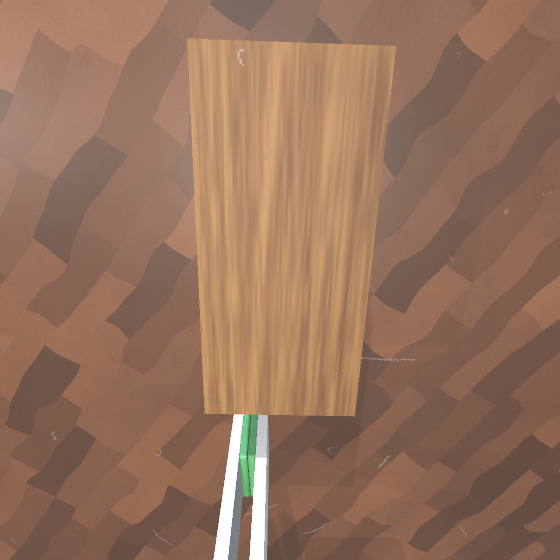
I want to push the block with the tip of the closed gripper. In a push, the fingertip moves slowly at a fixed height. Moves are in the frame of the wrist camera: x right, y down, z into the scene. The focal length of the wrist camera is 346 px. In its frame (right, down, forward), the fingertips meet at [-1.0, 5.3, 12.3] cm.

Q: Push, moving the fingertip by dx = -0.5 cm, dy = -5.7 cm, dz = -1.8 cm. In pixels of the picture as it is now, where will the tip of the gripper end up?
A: [229, 266]

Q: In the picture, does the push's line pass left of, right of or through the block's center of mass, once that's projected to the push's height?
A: Left of it

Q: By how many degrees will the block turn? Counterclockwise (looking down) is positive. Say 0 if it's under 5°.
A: -16
